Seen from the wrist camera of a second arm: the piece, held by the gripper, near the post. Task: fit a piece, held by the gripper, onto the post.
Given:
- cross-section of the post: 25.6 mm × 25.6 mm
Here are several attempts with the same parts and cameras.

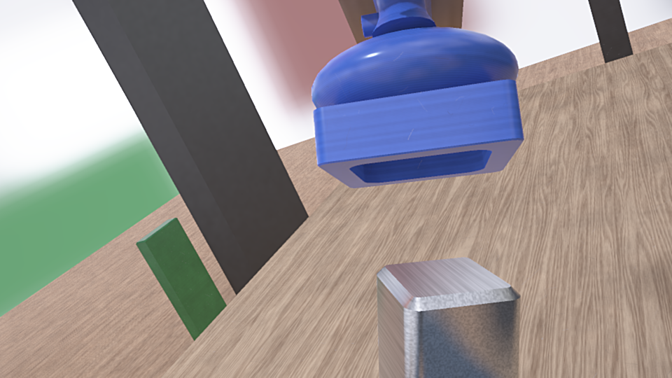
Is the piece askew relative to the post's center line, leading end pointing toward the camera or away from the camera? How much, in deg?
17 degrees toward
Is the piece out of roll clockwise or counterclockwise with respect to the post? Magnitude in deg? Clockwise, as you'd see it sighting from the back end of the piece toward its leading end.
22 degrees clockwise
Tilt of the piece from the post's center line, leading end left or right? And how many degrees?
6 degrees right
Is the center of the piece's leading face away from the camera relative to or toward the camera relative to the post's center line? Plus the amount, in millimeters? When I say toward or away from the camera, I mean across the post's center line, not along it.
2.1 mm toward
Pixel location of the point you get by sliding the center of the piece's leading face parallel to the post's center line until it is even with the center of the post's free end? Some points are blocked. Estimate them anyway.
(422, 277)
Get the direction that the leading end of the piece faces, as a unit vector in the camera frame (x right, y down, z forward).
[0.09, 0.99, -0.14]

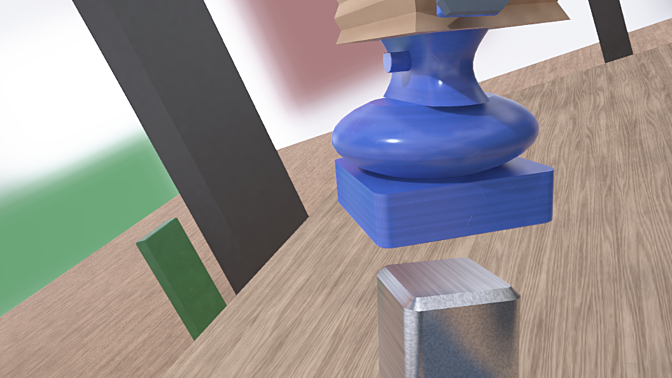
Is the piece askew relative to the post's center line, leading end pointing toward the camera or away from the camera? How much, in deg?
5 degrees away
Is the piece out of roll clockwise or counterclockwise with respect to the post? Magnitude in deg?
1 degree counterclockwise
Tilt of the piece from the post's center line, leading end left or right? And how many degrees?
1 degree right
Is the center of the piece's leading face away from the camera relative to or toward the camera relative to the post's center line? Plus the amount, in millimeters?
4.7 mm away
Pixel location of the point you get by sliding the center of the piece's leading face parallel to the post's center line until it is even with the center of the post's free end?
(433, 268)
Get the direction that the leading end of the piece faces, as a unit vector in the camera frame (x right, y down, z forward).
[0.08, 0.96, 0.26]

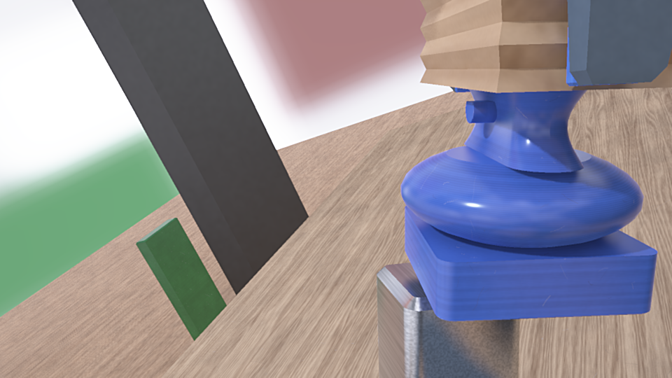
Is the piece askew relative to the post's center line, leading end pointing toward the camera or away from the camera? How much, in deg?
3 degrees away
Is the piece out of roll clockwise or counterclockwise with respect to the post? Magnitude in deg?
10 degrees clockwise
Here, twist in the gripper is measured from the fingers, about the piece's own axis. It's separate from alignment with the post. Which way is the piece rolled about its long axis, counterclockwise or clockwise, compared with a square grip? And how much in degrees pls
0 degrees
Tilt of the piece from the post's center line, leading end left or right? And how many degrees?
1 degree left
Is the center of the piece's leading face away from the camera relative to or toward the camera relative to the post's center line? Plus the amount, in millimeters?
5.7 mm toward
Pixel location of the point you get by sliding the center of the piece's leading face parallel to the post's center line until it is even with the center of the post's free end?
(508, 288)
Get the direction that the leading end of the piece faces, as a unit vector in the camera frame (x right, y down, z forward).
[0.03, 0.97, 0.23]

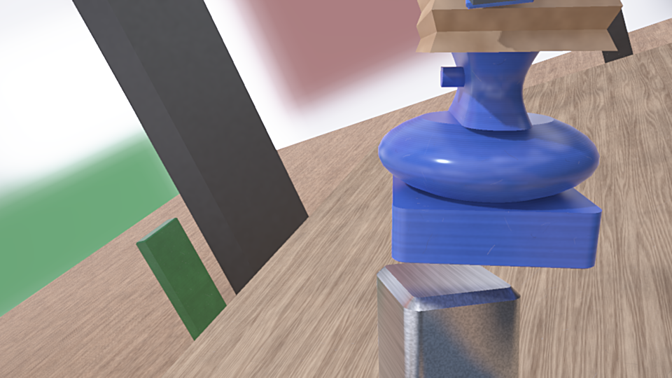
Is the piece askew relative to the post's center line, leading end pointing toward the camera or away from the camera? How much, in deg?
5 degrees away
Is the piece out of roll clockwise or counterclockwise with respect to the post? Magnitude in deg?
18 degrees clockwise
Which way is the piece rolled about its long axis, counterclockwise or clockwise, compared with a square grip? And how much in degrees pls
8 degrees counterclockwise
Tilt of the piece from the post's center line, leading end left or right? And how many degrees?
3 degrees left
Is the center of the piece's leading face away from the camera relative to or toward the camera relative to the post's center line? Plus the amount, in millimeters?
1.8 mm away
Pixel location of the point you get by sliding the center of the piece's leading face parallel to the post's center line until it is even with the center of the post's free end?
(476, 274)
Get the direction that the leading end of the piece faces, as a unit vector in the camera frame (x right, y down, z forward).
[0.01, 0.96, 0.26]
